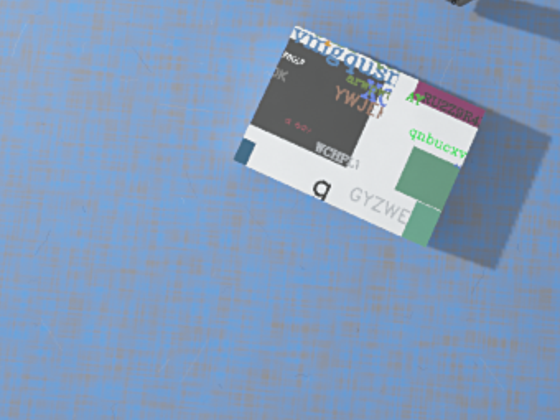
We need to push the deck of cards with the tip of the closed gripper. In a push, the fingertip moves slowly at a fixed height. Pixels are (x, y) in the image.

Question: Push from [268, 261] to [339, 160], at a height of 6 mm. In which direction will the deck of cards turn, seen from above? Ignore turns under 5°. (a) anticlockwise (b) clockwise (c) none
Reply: c
